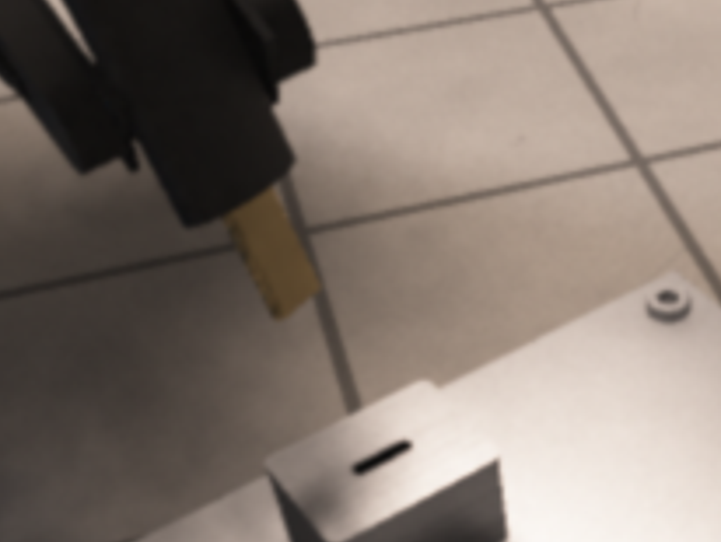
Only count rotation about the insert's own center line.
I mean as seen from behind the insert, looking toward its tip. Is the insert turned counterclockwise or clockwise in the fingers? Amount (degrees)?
counterclockwise, 28°
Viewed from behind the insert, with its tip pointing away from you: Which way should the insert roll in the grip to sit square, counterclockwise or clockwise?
clockwise
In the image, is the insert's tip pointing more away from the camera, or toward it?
away
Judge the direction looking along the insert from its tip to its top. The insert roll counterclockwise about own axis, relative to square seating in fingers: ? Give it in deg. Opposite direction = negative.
-28
